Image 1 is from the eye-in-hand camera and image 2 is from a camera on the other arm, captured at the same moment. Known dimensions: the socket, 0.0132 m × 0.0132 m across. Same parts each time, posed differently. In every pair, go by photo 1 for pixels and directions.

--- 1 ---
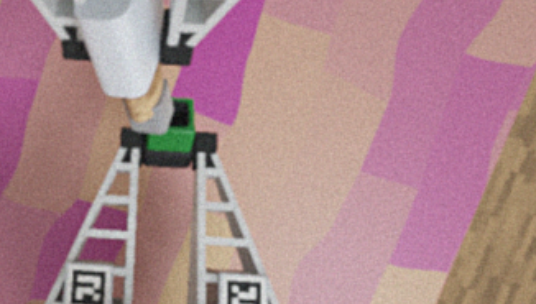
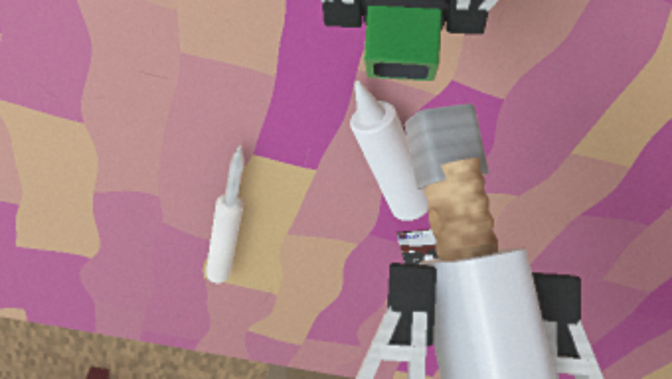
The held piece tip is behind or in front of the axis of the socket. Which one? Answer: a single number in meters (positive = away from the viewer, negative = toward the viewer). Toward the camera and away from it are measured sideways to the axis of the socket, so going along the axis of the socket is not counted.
-0.0140
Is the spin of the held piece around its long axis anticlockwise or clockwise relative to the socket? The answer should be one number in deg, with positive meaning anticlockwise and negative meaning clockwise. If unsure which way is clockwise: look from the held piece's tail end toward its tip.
-15
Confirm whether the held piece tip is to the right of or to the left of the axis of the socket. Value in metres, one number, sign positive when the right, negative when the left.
-0.0067
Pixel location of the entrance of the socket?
[172, 113]

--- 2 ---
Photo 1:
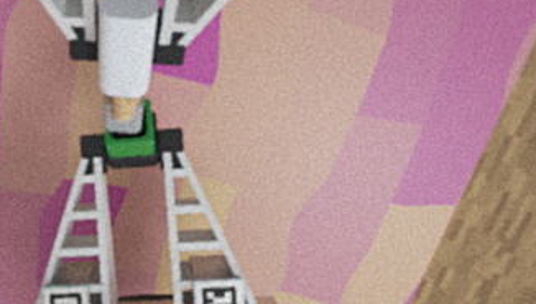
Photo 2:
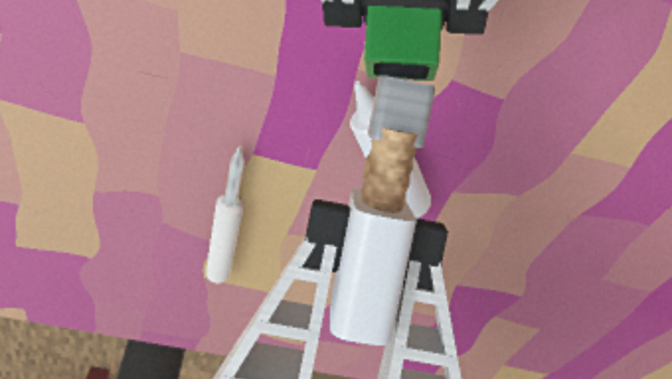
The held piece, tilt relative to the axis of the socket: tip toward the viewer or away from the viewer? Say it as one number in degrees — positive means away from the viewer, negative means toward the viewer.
-12
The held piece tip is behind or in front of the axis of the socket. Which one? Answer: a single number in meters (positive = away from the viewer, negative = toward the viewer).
0.0008
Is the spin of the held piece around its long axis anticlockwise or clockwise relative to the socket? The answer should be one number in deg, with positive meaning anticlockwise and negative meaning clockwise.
-7
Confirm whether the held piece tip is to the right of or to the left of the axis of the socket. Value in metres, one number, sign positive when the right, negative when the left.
-0.0014
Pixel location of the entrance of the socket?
[127, 121]
